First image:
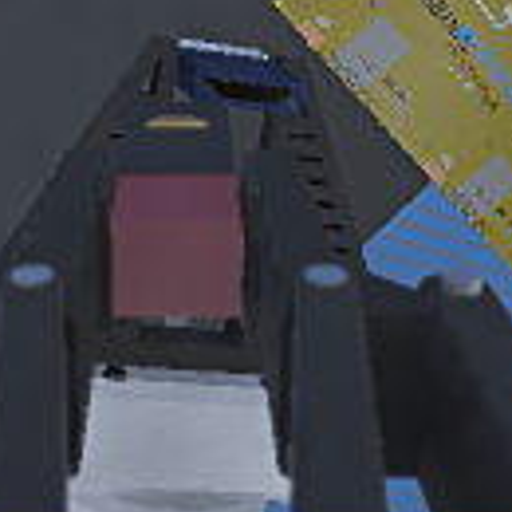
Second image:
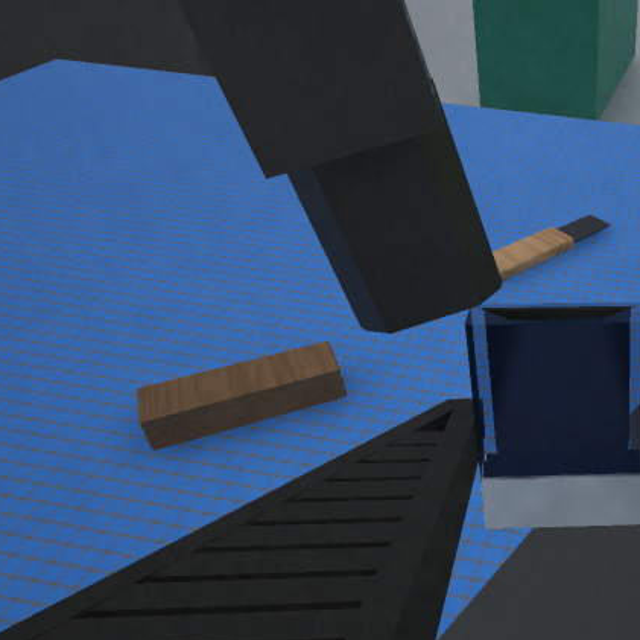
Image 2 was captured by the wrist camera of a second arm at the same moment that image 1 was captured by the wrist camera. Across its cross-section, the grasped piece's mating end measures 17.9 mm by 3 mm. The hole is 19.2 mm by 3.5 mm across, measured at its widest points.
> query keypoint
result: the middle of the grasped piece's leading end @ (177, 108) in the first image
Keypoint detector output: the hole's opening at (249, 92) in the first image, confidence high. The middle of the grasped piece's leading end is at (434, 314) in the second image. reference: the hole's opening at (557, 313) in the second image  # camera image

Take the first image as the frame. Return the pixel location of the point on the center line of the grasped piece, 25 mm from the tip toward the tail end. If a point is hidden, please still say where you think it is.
(176, 154)

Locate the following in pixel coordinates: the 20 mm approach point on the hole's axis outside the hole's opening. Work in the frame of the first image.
(282, 119)

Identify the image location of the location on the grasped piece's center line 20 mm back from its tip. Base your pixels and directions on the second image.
(369, 155)

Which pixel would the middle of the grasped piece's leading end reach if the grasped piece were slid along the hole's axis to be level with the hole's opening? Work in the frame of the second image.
(436, 329)

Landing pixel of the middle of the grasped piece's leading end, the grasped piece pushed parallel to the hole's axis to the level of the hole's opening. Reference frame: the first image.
(174, 106)

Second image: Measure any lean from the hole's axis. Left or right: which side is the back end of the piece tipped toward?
Left

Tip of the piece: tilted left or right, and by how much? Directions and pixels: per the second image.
Right by 13°

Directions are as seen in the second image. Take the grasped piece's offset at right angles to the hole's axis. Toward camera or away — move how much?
2.7 mm away from the camera.

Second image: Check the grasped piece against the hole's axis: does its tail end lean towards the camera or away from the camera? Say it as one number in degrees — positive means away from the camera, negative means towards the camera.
-4

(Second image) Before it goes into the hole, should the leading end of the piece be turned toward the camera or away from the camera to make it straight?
toward

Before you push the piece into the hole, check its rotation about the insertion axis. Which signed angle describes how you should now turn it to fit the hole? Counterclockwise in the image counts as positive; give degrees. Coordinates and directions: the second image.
-11°

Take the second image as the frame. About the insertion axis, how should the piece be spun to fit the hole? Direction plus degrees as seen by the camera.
CW 11°

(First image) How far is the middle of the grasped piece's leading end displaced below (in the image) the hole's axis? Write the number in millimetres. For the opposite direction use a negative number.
1.7
